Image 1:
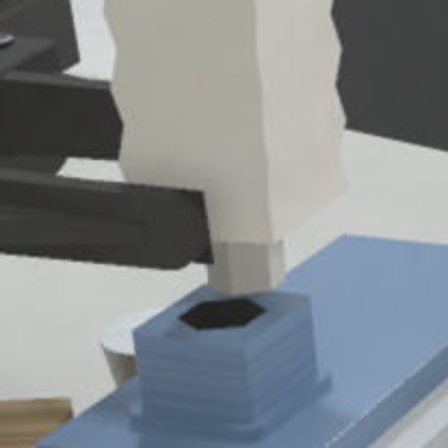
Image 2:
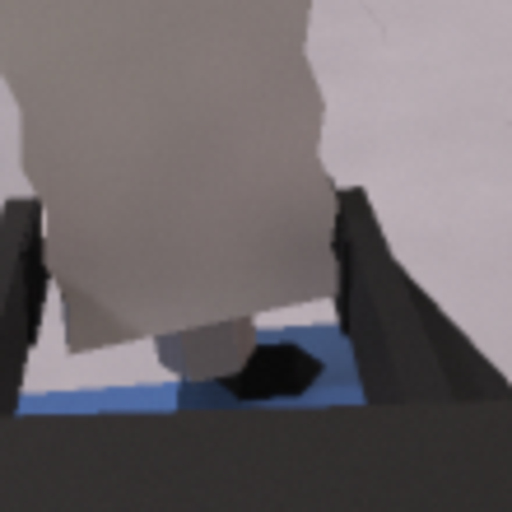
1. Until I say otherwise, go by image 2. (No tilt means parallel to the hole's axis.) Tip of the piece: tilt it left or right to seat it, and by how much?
Left by 4.0°

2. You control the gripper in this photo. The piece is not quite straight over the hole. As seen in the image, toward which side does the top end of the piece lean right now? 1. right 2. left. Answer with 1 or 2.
2

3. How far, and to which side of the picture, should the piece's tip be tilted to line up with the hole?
4.0° to the left

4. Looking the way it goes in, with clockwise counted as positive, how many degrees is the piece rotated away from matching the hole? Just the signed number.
-8.5

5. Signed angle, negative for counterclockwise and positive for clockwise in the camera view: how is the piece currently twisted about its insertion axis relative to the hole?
-8.5°

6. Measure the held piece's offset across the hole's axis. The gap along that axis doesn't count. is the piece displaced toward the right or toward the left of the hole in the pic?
toward the left

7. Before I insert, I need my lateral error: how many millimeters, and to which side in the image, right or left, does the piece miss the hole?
7 mm, left

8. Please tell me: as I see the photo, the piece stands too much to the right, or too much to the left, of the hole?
Too much to the left

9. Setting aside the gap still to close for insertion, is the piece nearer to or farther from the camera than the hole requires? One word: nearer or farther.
farther

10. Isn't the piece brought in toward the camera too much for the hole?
No
